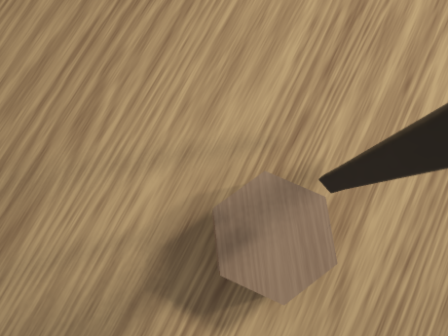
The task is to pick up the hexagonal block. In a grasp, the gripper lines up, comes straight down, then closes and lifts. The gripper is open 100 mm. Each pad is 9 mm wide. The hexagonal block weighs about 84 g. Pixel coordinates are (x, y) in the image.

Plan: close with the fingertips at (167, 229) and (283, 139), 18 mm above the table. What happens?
The fingers miss it, and close on air.
